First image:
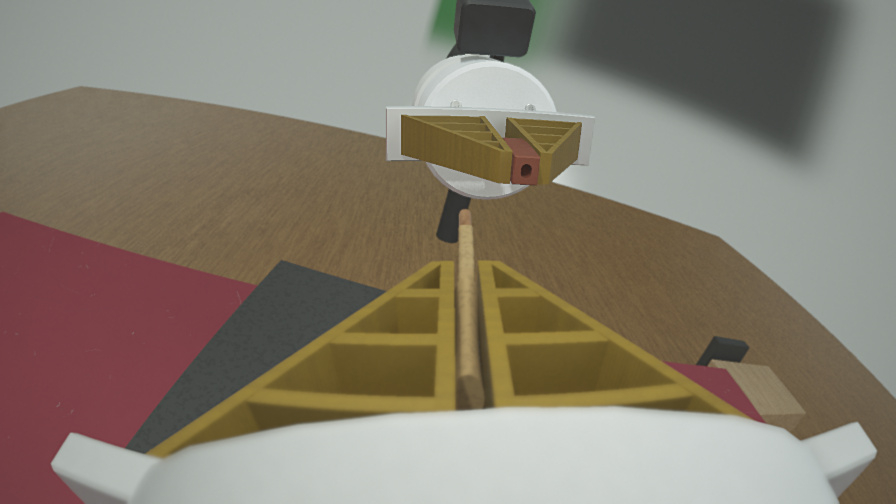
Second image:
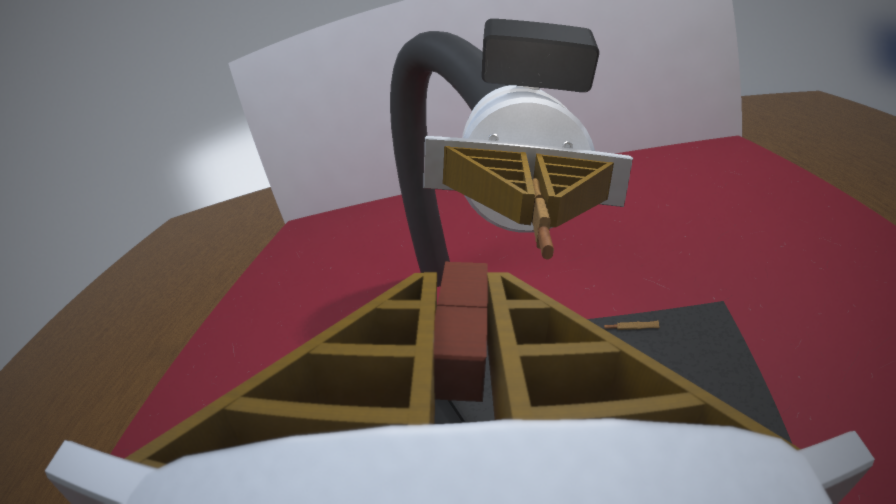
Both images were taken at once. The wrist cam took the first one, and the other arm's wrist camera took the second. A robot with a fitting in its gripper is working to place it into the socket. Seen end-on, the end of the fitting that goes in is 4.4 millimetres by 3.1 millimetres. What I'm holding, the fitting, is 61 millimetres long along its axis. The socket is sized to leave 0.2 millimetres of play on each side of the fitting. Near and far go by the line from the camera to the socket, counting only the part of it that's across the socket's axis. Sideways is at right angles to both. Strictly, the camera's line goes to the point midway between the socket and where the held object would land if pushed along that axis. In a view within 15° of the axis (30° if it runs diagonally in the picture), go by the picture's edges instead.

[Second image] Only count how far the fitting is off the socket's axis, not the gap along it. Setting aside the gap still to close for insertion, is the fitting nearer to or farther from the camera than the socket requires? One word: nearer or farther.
farther

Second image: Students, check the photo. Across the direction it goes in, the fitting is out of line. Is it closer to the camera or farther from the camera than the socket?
Farther

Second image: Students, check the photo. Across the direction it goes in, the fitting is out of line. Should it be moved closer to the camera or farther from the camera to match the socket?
Closer

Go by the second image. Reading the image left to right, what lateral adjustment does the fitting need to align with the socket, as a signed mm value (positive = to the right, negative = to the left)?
-20 mm

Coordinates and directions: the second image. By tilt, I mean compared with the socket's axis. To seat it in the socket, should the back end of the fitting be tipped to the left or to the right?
left

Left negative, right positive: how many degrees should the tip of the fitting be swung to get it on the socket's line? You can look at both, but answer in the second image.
2°

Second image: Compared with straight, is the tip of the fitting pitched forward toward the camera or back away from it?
The tip is pitched forward toward the camera.
